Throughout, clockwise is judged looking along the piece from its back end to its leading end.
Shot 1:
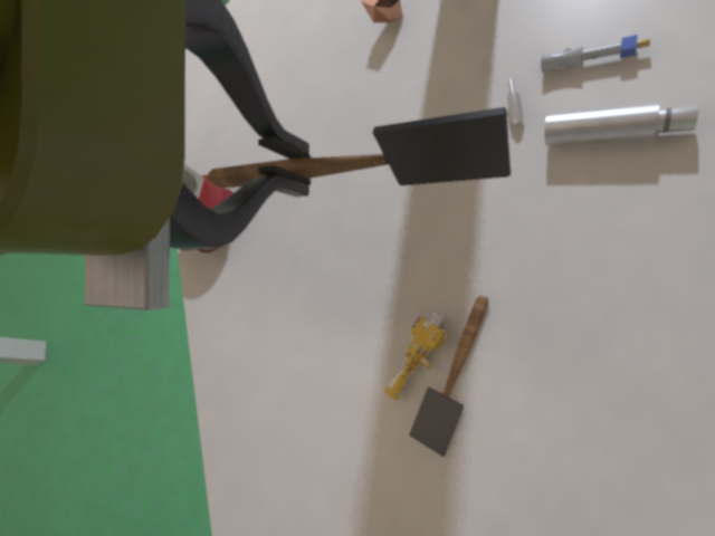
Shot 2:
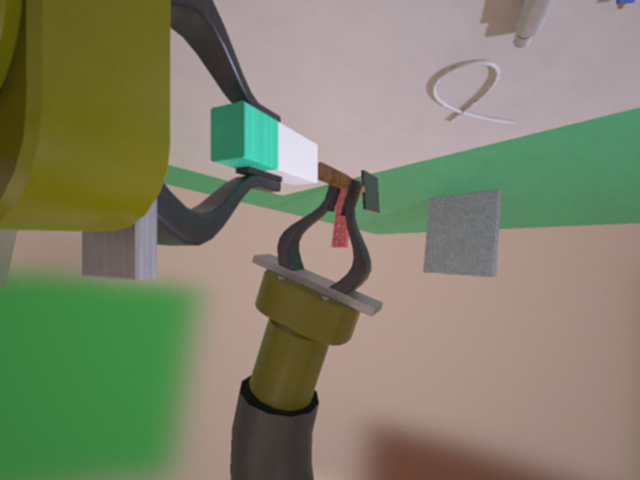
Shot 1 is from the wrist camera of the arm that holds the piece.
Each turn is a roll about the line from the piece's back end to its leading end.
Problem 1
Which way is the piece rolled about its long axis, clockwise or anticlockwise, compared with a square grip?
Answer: Clockwise
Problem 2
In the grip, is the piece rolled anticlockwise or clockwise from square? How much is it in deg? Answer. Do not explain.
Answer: Clockwise, 22 degrees
